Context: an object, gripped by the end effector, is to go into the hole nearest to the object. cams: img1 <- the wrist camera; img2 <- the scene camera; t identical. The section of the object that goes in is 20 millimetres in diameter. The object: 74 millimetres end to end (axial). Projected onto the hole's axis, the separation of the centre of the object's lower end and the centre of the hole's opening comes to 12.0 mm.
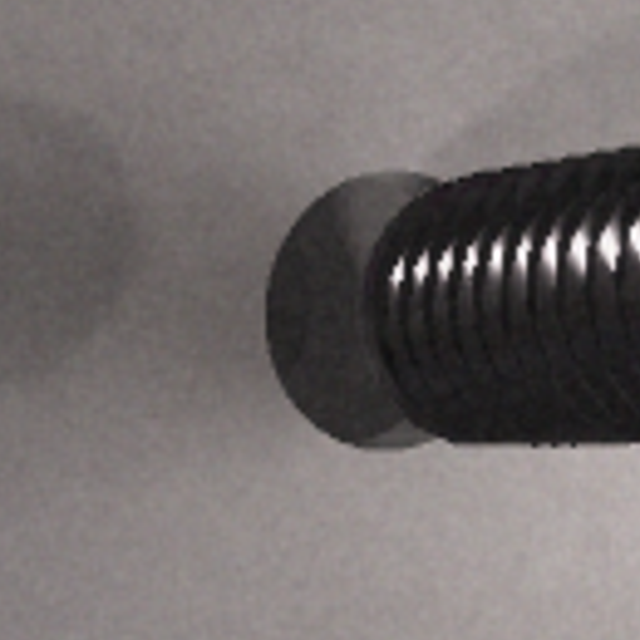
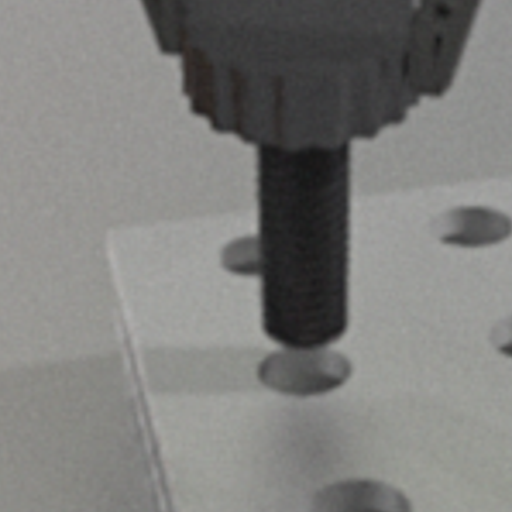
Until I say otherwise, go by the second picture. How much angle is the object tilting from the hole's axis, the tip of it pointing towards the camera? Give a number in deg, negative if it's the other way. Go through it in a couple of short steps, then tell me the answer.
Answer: If it were straight, the object would be seen about 59° from end-on
It's seen about 53° from end-on
Its tail end leans 59 - 53 = 6° nearer to the camera, so its tip points further from the camera
Answer: -6
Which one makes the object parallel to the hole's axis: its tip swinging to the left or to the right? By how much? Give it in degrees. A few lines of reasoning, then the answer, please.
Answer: Tip at (304, 325)
50 mm back along its center line: (303, 127)
If it were straight, that would be at (295, 116)
The difference has a component of 7.2 px to the right
At about 4.92 px/mm, that's 7.2 / 4.92 = 1.5 mm
Its tail end leans asin(1.5 / 50) = 2° that way, so its tip points to the left
Answer: Right, 2°
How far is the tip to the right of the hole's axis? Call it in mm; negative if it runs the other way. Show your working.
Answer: Tip at (304, 325), hole at (304, 369)
Gap along the axis ≈ 12.0 mm
Pushed straight in, it lands at (306, 371)
Its miss has a component of 2.4 px to the right
Scale that way ≈ 4.47 px/mm
Offset = 2.4 / 4.47 = 0.5 mm
Answer: 0.5
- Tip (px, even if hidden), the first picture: (478, 309)
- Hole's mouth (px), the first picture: (395, 310)
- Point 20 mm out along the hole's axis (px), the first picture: (555, 313)
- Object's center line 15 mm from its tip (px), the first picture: (594, 298)
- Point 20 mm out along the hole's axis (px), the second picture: (300, 292)
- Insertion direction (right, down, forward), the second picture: [0.04, 0.81, 0.59]
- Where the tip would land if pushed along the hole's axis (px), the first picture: (386, 307)
